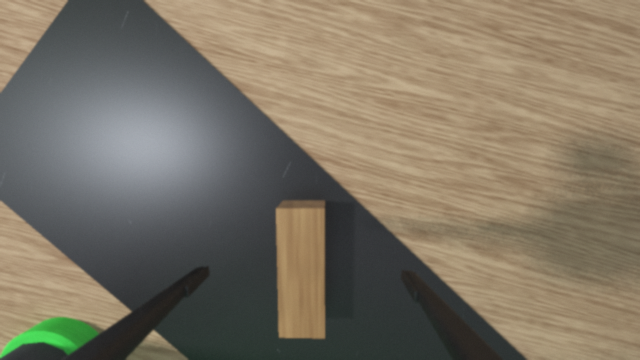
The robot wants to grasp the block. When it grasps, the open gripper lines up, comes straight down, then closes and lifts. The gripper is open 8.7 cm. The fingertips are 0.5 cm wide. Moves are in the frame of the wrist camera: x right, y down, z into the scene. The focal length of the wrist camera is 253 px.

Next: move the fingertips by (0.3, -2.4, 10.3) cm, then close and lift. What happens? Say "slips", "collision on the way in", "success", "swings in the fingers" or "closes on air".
slips

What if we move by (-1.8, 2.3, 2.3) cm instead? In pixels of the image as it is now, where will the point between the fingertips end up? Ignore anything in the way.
(273, 298)

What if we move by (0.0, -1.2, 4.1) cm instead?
(308, 229)

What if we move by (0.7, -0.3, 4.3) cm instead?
(319, 242)

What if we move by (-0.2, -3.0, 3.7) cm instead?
(304, 199)

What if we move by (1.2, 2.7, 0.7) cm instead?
(330, 324)

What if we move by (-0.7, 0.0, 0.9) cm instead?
(292, 265)

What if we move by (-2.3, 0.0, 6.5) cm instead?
(276, 239)

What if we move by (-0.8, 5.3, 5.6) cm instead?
(297, 320)
